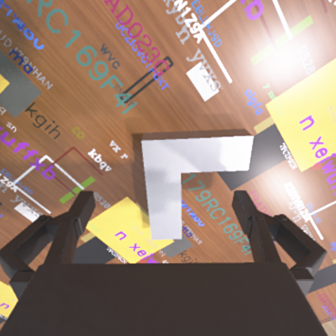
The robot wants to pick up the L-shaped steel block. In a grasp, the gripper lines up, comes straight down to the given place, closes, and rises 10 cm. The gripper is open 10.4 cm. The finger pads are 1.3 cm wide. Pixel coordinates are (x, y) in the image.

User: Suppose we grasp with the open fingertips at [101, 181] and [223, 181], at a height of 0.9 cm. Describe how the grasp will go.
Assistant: It's held firmly, and lifts cleanly.
